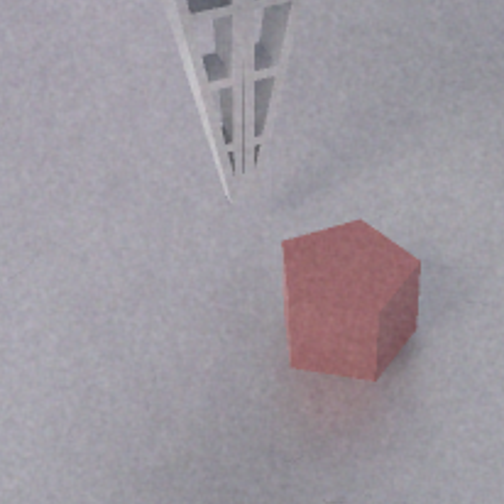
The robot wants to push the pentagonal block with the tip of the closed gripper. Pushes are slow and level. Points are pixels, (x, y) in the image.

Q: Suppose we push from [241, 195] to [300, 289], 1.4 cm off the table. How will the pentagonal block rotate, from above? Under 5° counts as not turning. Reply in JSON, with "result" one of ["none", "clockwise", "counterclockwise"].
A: {"result": "counterclockwise"}
